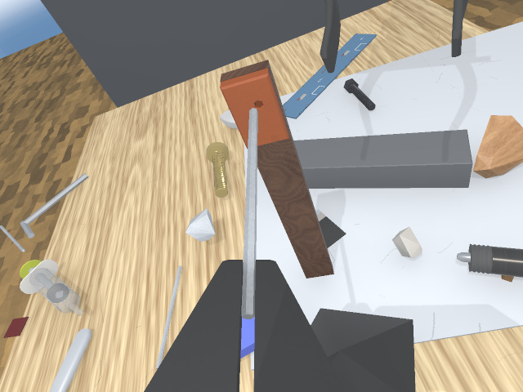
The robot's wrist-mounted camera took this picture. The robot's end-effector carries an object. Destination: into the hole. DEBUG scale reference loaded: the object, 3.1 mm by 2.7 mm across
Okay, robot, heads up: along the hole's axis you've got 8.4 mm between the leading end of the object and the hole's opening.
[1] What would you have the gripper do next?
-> Move the object 1.9 mm right and 2.7 mm farther from the camera. Then guide it straight in.
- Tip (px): [253, 111]
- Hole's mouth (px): [258, 104]
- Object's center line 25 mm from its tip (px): [252, 155]
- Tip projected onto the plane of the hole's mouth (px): [253, 98]
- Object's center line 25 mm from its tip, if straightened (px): [252, 155]
